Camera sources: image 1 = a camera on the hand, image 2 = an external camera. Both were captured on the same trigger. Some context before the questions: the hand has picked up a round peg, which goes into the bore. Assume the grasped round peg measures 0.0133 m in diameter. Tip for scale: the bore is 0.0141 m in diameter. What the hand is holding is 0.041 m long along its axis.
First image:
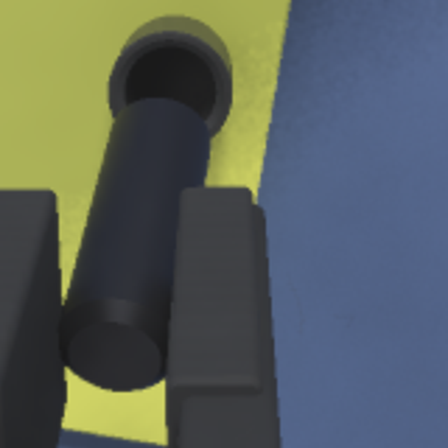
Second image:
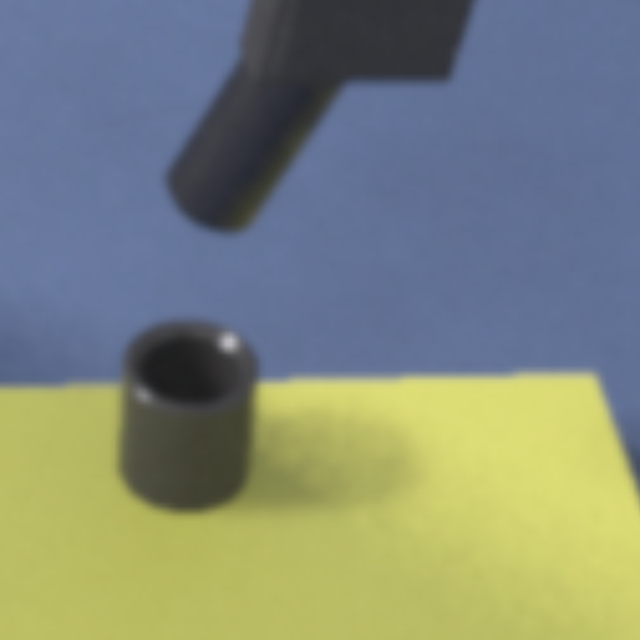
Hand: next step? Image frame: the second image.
Tilt the round peg's rear end 24 deg left and 3 deg toward the camera, pivoting on its leading end. Then push it straight in.
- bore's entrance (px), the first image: [169, 93]
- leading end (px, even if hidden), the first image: [162, 132]
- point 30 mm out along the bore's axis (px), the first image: [160, 135]
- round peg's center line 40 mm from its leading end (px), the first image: [115, 352]
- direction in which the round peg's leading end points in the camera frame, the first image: [0.10, -0.48, 0.87]
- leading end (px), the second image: [203, 206]
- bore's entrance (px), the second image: [191, 363]
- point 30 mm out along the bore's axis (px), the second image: [204, 195]
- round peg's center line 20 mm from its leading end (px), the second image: [275, 96]
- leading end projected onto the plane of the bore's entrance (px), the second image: [191, 362]
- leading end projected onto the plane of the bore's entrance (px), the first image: [170, 94]
